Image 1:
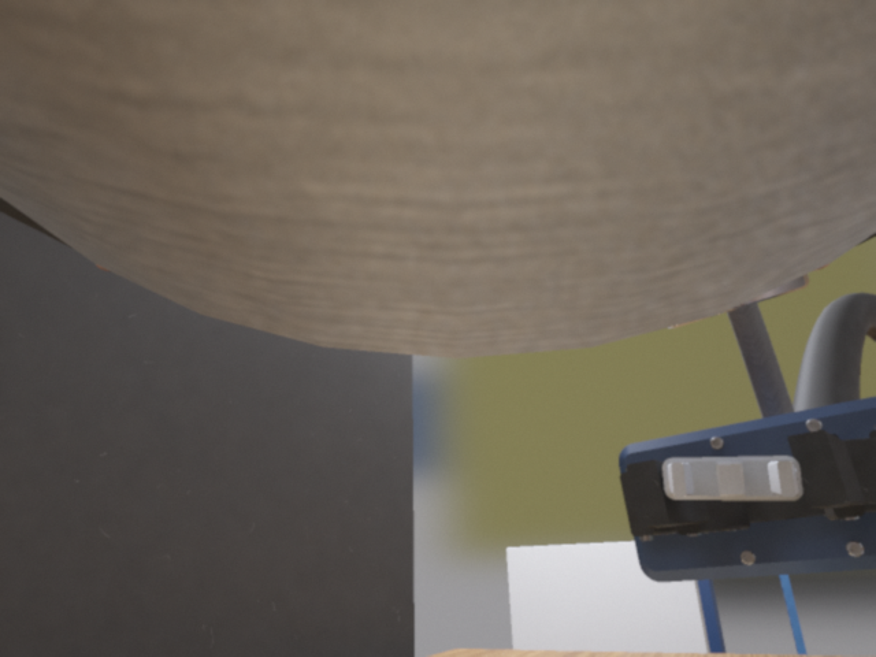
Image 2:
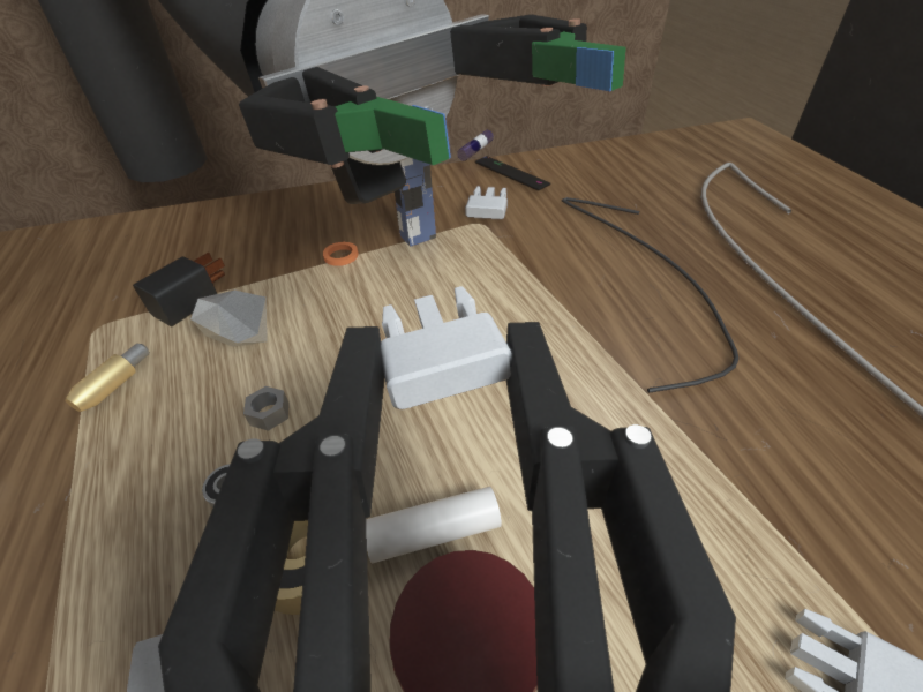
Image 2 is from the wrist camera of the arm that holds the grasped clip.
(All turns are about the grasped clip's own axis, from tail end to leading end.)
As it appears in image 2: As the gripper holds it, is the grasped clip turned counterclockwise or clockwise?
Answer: Counterclockwise
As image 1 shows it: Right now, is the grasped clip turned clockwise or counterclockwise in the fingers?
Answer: Clockwise
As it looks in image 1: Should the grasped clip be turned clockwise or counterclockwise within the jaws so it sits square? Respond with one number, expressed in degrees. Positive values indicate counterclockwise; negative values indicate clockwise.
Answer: 9
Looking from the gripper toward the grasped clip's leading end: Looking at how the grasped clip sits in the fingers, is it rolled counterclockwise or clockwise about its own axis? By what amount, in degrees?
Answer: Counterclockwise, 9 degrees
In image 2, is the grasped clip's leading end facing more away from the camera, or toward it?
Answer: Away
